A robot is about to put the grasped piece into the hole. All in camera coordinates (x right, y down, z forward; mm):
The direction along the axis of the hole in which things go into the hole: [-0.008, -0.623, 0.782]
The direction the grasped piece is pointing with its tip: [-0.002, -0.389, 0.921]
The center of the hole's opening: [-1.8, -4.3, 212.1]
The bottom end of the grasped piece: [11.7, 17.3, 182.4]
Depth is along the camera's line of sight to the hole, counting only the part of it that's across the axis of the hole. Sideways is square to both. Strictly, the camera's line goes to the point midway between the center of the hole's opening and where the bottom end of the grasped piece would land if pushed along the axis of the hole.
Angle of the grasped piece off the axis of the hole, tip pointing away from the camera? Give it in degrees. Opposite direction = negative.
16

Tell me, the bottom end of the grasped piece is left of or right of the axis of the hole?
Right

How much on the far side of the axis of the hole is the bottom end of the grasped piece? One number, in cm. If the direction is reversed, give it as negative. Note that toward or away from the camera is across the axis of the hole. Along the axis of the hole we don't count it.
-0.1
